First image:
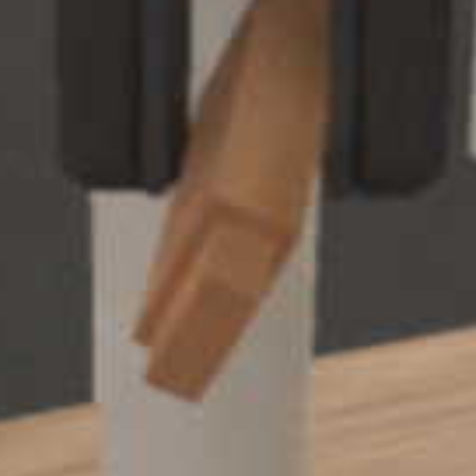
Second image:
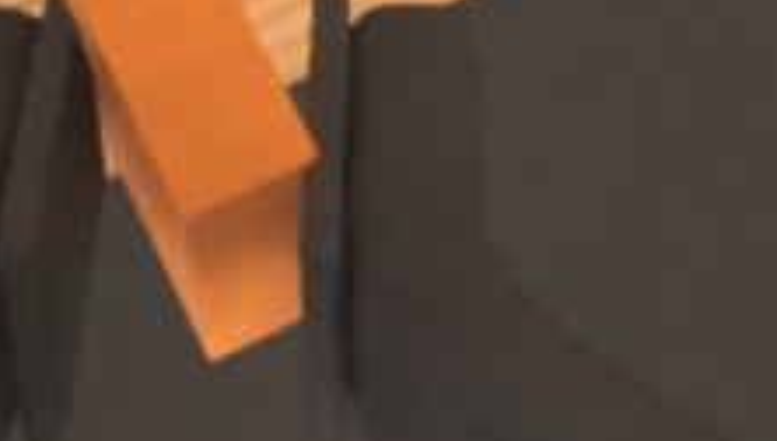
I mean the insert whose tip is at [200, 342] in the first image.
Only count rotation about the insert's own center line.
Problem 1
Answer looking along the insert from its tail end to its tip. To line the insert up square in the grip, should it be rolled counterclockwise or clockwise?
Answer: clockwise
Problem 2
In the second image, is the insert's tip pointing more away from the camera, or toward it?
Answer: away
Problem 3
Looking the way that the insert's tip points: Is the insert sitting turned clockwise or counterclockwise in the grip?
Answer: counterclockwise
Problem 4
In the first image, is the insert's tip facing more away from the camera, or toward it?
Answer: toward
